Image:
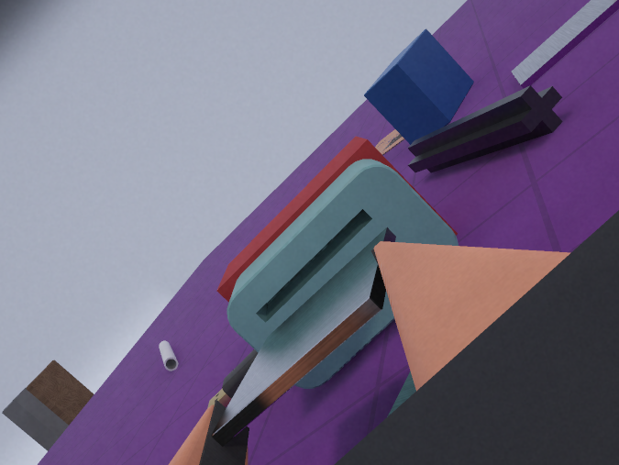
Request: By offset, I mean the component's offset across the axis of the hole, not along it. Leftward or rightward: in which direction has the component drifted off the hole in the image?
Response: Rightward
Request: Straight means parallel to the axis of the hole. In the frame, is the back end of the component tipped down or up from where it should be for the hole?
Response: down
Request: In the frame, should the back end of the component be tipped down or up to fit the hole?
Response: up
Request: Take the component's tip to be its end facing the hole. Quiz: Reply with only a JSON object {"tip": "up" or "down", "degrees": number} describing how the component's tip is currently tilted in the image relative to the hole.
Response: {"tip": "up", "degrees": 5}
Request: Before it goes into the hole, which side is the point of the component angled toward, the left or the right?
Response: It's angled toward the right.
